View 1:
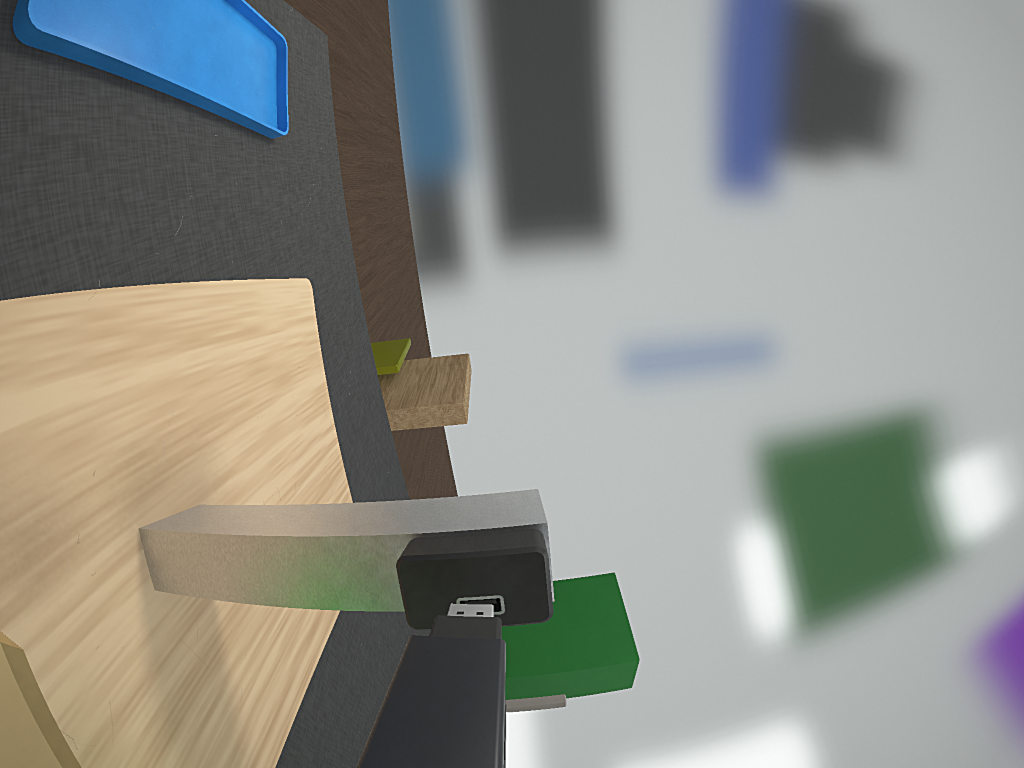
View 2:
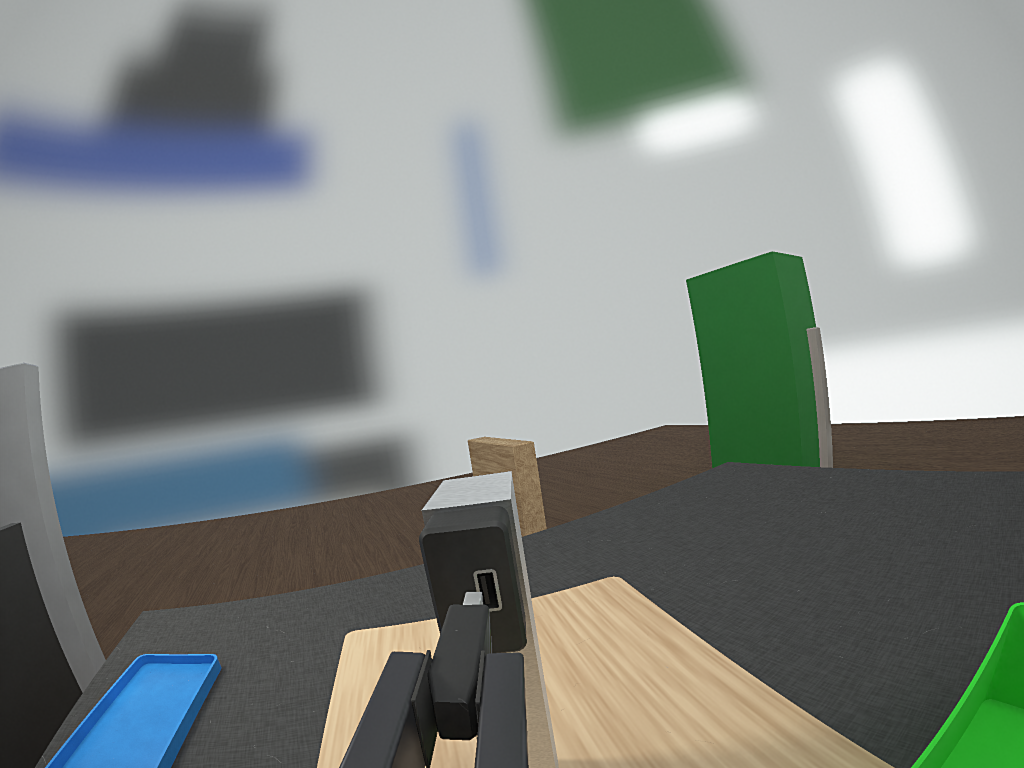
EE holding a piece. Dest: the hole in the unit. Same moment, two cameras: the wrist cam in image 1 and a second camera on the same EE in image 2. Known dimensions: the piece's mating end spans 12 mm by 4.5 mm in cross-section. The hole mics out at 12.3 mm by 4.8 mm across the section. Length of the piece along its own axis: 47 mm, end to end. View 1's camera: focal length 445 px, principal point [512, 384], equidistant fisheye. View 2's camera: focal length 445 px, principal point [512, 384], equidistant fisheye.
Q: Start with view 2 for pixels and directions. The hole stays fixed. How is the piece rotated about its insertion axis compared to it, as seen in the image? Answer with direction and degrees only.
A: clockwise 6 degrees
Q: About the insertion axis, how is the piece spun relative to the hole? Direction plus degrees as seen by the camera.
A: CW 6°
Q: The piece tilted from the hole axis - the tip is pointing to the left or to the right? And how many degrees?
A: right, 1 degree
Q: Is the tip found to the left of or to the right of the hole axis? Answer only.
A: left
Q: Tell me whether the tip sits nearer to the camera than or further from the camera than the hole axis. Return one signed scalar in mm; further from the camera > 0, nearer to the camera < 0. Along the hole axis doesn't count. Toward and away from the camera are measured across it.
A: 2.4
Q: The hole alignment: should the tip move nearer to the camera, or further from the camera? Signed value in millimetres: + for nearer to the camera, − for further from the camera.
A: 2.4
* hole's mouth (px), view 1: [480, 606]
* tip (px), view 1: [472, 610]
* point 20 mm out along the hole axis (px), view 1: [476, 641]
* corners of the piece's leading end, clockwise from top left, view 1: [450, 603], [493, 604], [493, 617], [451, 616]
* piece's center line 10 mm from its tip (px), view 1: [469, 628]
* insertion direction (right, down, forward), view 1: [-0.01, 0.00, 1.00]
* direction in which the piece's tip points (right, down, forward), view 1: [-0.01, 0.02, 1.00]
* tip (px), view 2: [475, 610]
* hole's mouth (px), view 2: [488, 591]
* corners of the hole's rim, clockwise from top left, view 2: [476, 573], [492, 571], [499, 607], [483, 609]
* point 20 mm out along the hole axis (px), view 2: [484, 624]
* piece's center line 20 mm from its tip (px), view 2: [468, 648]
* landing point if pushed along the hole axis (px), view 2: [477, 596]
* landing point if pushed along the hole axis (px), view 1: [474, 597]
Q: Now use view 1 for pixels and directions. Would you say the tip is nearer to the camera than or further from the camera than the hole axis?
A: nearer
